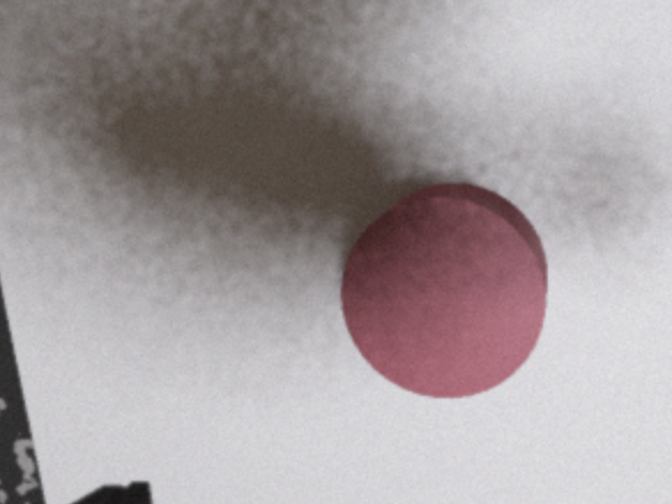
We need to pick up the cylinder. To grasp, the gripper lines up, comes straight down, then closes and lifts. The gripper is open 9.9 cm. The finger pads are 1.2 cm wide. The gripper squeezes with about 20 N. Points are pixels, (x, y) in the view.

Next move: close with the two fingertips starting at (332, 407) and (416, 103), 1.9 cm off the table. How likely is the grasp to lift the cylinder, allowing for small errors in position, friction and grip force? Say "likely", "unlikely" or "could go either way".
could go either way
